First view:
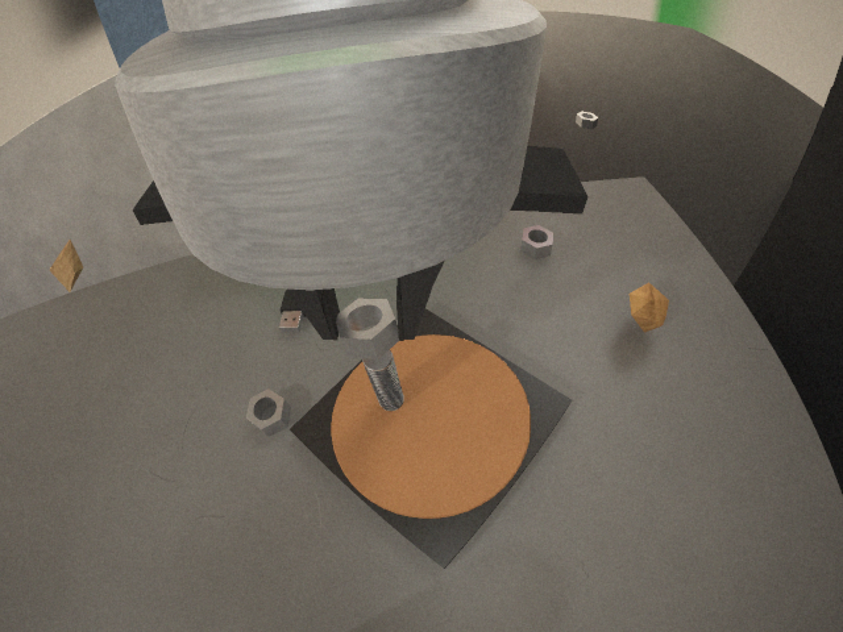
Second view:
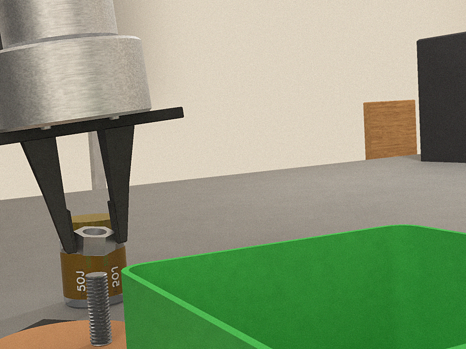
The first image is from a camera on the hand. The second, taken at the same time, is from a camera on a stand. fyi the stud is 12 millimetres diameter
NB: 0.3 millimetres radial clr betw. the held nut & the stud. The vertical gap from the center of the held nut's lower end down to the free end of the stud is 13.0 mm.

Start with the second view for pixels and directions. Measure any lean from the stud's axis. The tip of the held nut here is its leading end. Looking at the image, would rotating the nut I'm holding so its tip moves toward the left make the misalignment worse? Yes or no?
Yes

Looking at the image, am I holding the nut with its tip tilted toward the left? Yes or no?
Yes

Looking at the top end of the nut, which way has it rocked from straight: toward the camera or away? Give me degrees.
Toward the camera, 9°

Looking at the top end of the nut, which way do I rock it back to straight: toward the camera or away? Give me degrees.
Away from the camera, 9°

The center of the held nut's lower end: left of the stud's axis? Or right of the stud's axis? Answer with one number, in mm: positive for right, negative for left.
-0.1
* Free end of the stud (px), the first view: [377, 357]
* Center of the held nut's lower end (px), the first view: [371, 338]
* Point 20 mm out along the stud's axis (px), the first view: [367, 326]
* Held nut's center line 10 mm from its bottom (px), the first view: [364, 318]
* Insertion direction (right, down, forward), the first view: [0.09, 0.61, 0.79]
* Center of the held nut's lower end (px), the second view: [94, 250]
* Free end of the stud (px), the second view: [96, 274]
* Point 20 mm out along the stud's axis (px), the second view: [93, 237]
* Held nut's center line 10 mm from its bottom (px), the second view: [94, 232]
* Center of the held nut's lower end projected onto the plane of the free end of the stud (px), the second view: [96, 274]
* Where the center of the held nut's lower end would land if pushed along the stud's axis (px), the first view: [377, 357]
